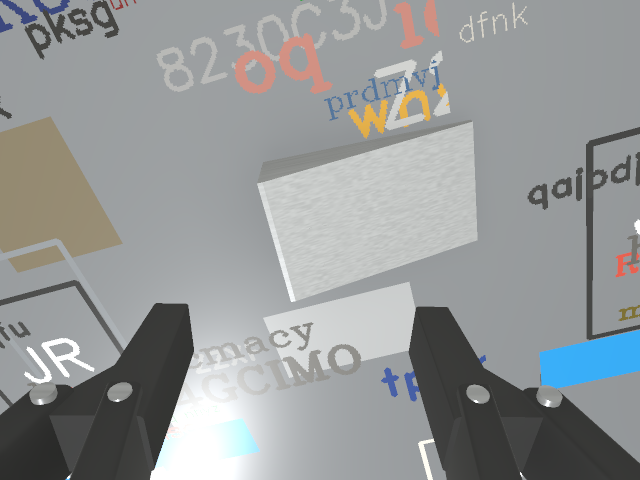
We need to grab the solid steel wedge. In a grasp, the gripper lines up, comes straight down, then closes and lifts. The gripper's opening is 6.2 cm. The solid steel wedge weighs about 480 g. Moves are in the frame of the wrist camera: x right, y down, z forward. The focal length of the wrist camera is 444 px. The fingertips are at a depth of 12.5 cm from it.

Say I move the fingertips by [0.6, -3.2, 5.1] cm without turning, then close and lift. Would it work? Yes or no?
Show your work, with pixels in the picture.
Open fingertips: [243, 221] and [400, 224]
Their height above the table: 1.5 cm
Way in: clear.
The fingers overlap it by 0.9 cm from their tips.
They meet a corner or a slope.
That's too steep for friction to hold.
Answer: No
